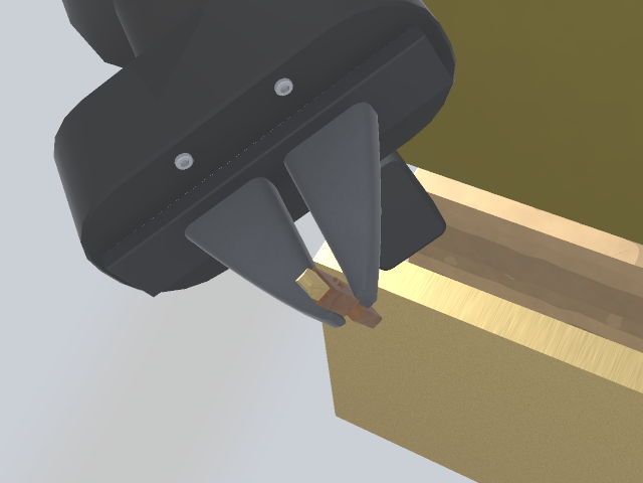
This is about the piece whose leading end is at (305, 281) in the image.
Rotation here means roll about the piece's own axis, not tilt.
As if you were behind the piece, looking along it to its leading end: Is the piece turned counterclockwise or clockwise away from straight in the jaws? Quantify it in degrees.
Clockwise, 12°
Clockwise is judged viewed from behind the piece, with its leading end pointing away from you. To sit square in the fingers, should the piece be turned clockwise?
No
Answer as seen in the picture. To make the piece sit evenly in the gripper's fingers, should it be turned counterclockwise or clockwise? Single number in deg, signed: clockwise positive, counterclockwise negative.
12
